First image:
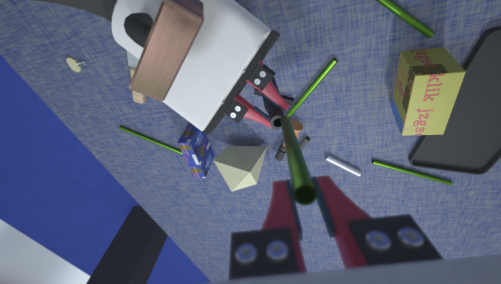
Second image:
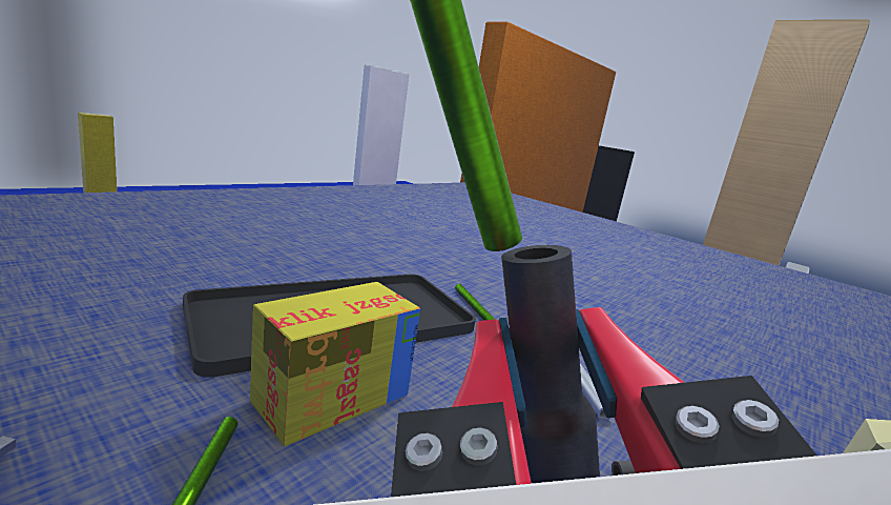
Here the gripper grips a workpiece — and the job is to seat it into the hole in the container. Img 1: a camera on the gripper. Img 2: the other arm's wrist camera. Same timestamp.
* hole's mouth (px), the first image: [278, 122]
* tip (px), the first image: [285, 120]
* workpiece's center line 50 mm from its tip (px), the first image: [289, 135]
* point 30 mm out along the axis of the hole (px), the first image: [282, 140]
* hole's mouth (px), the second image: [535, 253]
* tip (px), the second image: [503, 241]
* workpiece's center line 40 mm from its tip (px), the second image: [446, 40]
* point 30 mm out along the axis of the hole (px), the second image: [521, 100]
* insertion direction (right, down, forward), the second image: [0.13, 0.97, 0.21]
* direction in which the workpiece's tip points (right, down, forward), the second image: [0.29, 0.86, 0.42]
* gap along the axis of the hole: 3 mm
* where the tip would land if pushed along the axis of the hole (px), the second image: [504, 253]
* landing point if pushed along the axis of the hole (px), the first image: [284, 119]

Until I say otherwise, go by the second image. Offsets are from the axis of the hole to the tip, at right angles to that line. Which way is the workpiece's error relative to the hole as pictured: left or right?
Left

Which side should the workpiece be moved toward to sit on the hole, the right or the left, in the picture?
right

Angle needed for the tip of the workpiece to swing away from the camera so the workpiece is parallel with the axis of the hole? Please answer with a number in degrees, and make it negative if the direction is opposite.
-15

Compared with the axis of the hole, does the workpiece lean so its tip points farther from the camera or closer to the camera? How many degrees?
farther, 15 degrees

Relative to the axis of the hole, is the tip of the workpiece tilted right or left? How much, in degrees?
right, 8 degrees

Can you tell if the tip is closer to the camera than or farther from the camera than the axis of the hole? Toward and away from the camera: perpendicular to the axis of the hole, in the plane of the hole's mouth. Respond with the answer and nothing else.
farther

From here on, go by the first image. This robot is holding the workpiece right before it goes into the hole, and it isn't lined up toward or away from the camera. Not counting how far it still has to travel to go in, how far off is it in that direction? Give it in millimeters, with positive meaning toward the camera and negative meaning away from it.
+2 mm

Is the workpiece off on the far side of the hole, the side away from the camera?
No

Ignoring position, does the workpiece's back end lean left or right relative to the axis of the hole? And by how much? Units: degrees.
left, 1 degree
